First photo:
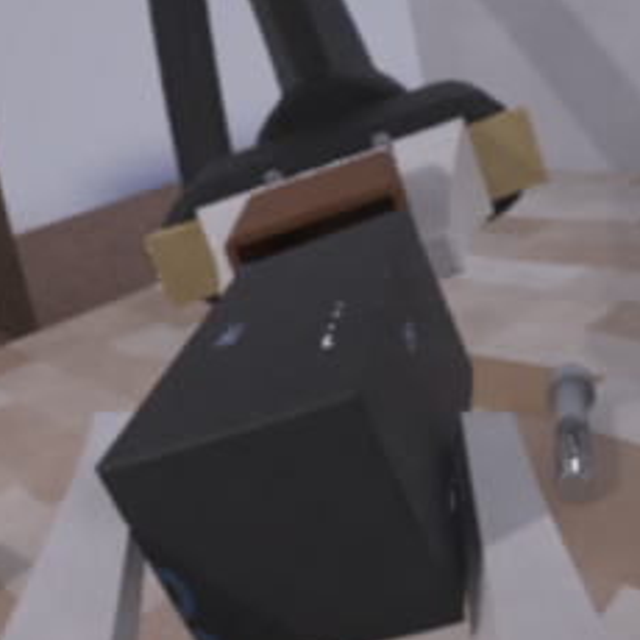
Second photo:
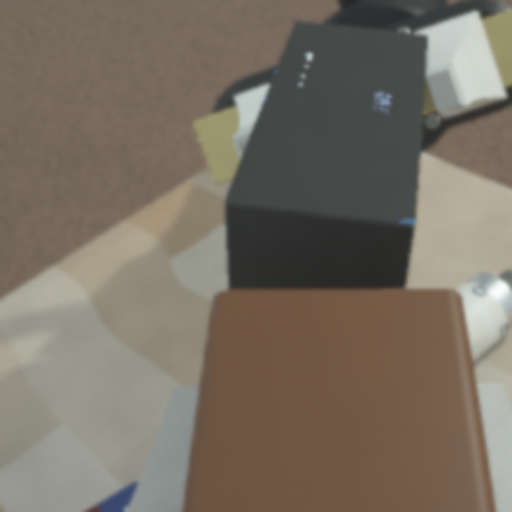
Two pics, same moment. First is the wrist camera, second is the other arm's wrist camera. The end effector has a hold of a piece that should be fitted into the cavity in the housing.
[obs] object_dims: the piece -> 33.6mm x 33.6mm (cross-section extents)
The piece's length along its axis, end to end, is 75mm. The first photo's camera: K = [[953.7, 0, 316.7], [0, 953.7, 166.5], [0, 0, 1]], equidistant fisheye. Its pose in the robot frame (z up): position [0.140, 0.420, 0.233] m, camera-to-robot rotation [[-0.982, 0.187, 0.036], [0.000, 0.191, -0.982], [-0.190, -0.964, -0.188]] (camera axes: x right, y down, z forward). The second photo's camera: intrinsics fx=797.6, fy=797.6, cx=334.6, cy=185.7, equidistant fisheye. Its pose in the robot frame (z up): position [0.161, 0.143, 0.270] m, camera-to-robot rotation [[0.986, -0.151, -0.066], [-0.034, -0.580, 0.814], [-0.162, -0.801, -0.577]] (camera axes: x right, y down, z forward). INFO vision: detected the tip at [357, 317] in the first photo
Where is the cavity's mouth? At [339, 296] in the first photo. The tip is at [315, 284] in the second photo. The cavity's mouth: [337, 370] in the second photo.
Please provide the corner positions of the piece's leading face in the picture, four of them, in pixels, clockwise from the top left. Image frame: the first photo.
[244, 268], [405, 208], [469, 364], [312, 415]
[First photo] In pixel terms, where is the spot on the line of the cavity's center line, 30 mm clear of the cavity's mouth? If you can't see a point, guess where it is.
[337, 348]
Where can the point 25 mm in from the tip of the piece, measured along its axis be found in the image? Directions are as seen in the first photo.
[338, 373]
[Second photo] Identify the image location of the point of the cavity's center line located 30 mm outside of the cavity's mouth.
[336, 252]
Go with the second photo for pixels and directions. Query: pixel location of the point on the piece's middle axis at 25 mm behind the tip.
[332, 202]
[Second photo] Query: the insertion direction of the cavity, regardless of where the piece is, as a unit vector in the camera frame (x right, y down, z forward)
[0.00, 0.60, -0.80]
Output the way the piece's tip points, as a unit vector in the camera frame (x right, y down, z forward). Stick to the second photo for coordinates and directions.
[-0.13, 0.60, -0.79]
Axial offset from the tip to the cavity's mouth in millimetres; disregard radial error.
19.8 mm
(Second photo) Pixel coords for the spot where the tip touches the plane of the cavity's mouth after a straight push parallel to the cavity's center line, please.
[313, 366]
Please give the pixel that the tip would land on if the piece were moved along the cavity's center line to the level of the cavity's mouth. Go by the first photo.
[356, 285]
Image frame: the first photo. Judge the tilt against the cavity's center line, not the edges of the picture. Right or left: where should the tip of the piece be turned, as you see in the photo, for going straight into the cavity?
left
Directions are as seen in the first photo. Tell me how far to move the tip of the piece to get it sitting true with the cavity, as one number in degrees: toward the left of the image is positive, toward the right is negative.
7.0°
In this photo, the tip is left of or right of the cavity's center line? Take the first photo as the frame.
right
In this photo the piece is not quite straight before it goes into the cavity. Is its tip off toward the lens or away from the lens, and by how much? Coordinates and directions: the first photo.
Toward the lens, 2.7°
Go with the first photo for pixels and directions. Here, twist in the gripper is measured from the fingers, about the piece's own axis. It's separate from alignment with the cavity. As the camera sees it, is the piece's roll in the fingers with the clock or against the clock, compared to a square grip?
against the clock
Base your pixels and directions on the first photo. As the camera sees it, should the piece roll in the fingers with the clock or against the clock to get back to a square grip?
with the clock
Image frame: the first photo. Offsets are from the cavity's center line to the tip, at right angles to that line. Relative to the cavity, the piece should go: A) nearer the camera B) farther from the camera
B
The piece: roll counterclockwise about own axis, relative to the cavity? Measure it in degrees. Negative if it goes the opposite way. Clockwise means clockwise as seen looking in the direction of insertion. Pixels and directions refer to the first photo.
3.5
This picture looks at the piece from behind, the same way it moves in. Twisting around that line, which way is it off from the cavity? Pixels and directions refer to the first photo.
Counterclockwise.
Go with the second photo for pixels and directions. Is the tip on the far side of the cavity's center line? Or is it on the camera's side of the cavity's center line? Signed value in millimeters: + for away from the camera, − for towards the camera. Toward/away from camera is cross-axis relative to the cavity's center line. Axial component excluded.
-1.0
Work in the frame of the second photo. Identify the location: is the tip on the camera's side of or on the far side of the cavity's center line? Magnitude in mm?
1.0 mm to the camera's side
